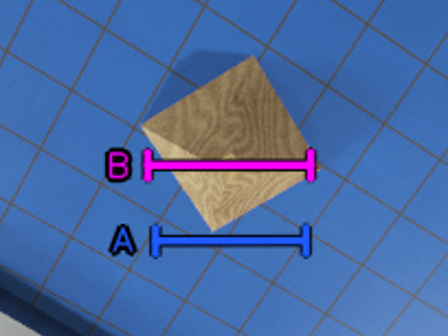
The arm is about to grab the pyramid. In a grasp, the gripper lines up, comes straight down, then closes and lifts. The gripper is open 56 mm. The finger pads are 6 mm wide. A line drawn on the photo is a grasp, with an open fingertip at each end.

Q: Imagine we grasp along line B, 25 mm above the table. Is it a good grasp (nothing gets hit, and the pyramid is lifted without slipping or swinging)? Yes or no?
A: No
